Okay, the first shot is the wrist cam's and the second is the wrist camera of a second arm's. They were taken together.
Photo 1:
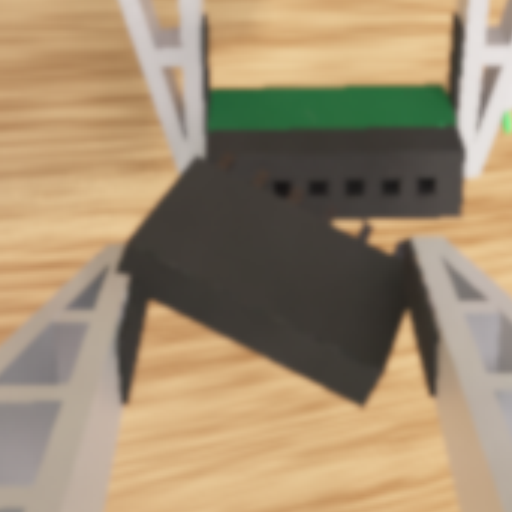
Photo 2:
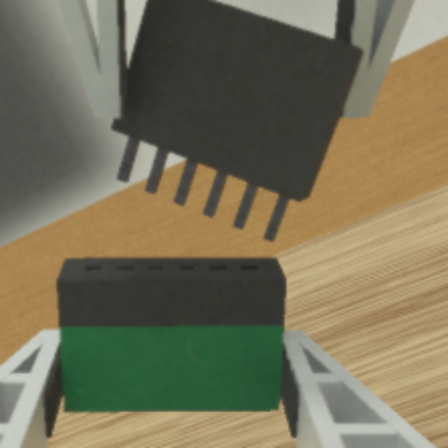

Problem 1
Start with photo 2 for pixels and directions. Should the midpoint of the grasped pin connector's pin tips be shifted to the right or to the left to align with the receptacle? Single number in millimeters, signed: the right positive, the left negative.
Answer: -3.5
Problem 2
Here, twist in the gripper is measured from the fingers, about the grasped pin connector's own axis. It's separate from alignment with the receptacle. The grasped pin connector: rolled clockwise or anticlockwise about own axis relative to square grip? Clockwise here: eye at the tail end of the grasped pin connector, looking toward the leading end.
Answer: clockwise
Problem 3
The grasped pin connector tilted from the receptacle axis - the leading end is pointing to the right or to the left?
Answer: left
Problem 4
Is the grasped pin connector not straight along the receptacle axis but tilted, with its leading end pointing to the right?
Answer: no
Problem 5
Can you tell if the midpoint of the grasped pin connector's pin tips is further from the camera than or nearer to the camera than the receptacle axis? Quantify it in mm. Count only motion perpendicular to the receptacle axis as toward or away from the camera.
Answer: nearer, 3.7 mm
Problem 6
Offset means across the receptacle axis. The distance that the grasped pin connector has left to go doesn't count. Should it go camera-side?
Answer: No.
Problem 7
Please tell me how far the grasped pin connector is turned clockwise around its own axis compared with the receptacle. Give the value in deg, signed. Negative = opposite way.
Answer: 23
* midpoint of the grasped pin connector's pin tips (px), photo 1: (315,201)
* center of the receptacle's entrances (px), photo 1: (336,188)
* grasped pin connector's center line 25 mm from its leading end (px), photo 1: (257,304)
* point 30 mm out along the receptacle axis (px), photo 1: (350,309)
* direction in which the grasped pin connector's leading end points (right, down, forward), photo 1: [0.27, -0.47, 0.84]
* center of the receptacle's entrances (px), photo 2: (171,266)
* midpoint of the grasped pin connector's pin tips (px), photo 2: (193,209)
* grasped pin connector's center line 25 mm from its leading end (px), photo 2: (247,46)
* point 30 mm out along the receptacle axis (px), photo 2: (171,76)
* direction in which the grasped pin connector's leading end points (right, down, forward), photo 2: [-0.30, 0.89, 0.34]
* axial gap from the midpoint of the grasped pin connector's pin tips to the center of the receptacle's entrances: 10.5 mm
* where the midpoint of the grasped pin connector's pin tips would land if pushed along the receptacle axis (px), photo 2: (192,273)
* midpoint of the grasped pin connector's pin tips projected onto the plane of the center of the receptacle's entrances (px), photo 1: (312,165)
